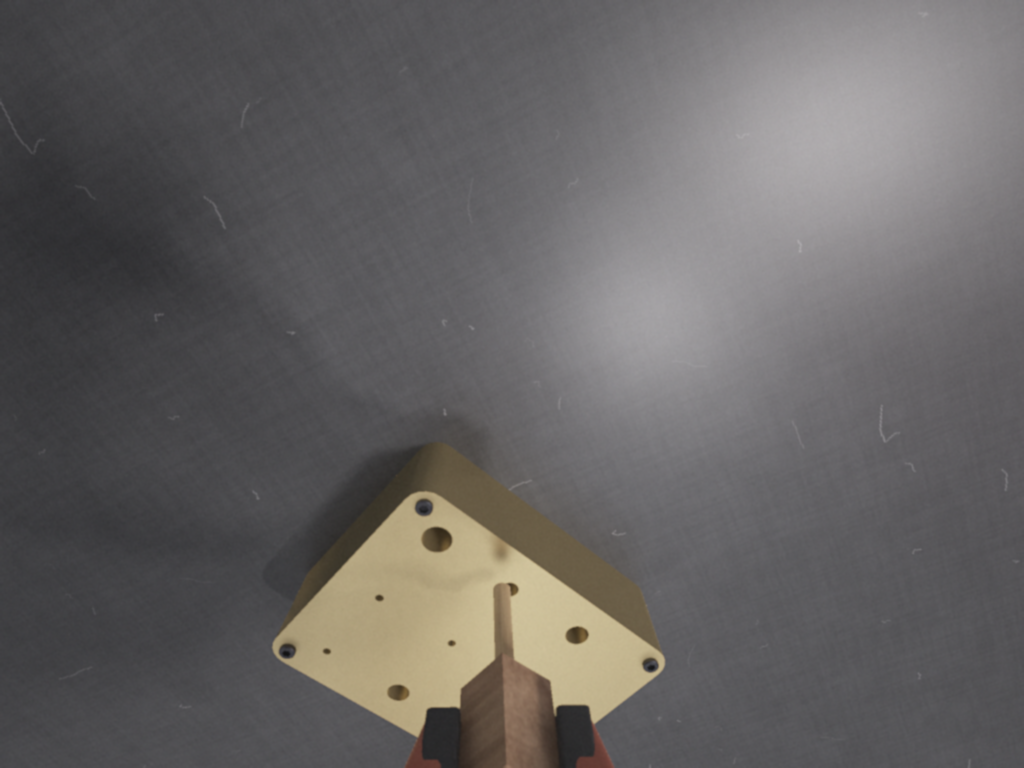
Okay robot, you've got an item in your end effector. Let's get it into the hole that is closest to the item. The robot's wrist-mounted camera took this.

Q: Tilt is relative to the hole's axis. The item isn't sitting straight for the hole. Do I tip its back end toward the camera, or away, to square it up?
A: Toward

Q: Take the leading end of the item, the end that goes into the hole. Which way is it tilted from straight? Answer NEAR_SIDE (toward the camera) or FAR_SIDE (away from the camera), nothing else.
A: NEAR_SIDE

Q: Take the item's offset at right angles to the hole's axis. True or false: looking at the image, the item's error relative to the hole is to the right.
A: False

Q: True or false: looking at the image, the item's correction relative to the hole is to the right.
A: True

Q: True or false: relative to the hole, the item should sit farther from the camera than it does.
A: True

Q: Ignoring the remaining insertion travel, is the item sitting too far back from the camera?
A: No.

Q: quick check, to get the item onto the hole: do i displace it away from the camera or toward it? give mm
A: away from the camera, 6.9 mm

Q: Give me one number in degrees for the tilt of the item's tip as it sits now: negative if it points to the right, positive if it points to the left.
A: +2°

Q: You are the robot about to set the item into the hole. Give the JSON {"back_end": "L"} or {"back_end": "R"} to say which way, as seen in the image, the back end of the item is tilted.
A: {"back_end": "R"}
